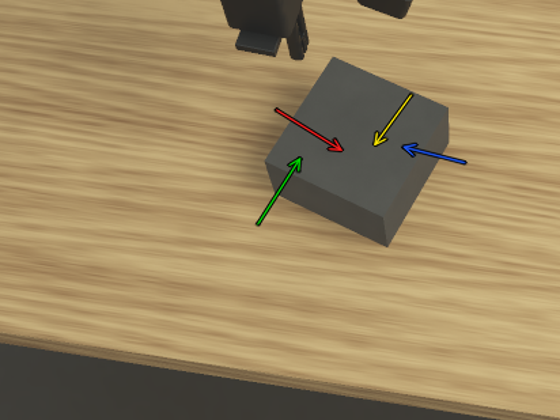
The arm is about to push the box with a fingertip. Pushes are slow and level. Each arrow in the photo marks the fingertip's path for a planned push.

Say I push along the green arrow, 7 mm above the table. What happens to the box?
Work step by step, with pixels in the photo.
The push goes from [257, 224] to [299, 158].
In the photo, it goes mostly up.
The center of mass is at [360, 151]. Projected to the push's height, it's at [361, 163].
The push's line passes left of the center of mass.
Pushing up, left of the center of mass, turns it clockwise.
Answer: It slides, and turns clockwise by about 25° (seen from above).
